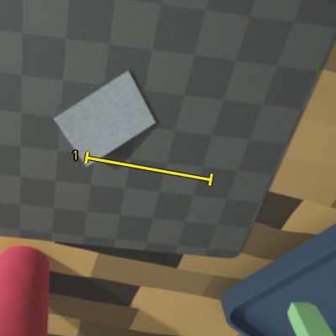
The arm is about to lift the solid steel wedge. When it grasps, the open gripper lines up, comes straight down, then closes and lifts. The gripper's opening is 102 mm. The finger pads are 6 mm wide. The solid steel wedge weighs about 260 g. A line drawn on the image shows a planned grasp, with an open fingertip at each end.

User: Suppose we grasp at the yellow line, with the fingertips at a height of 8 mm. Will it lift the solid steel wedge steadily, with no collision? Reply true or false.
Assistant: false
